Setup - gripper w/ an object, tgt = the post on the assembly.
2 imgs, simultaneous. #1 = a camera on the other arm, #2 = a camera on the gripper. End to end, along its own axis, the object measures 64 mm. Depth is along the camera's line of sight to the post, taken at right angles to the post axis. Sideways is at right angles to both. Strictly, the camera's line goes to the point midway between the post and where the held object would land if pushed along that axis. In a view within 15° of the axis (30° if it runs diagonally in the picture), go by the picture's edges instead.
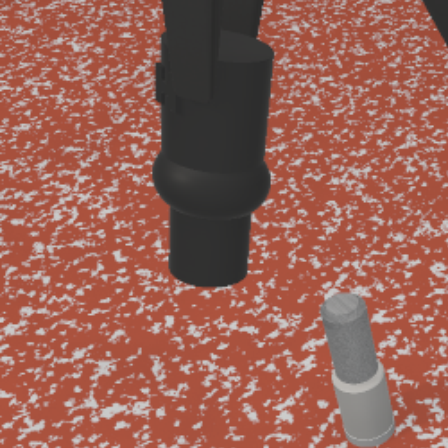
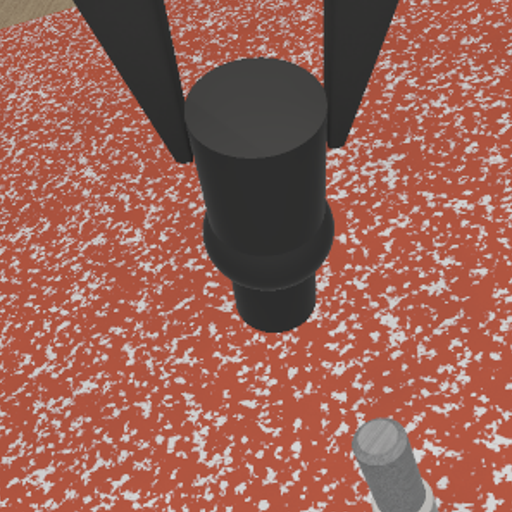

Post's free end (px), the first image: (342, 303)
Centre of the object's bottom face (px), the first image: (208, 269)
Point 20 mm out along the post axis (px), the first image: (330, 253)
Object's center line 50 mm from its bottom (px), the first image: (216, 98)
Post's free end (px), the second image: (377, 436)
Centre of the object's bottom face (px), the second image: (275, 299)
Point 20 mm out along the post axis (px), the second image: (359, 389)
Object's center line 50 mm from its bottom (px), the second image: (261, 159)
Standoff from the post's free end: 0.027 m
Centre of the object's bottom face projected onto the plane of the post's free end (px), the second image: (305, 363)
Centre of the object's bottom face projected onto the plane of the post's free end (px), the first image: (232, 337)
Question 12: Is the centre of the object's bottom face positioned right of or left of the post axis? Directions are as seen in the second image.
Left
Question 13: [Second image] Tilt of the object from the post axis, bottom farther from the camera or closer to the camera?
Farther
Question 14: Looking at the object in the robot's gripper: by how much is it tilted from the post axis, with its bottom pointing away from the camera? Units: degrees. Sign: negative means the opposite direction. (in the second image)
15
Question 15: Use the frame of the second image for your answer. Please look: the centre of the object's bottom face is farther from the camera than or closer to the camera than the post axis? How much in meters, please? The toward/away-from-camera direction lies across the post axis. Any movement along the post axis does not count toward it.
Farther, 0.032 m
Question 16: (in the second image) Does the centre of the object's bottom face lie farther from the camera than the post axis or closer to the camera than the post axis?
Farther
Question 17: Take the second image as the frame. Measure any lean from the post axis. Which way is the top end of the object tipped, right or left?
It's tipped right.
